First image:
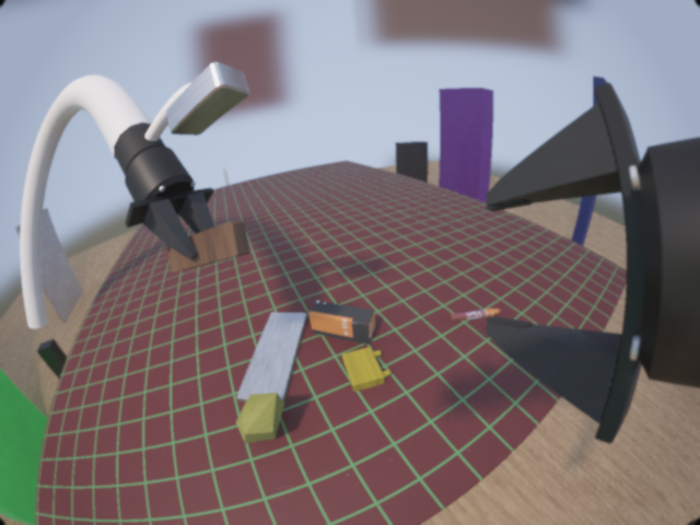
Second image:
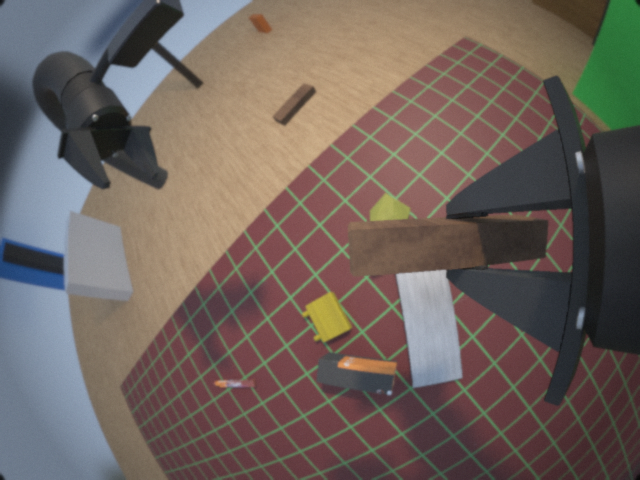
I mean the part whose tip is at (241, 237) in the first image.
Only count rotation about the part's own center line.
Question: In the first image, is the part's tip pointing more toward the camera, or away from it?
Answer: toward
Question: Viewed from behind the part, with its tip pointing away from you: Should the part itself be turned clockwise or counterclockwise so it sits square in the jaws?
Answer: clockwise
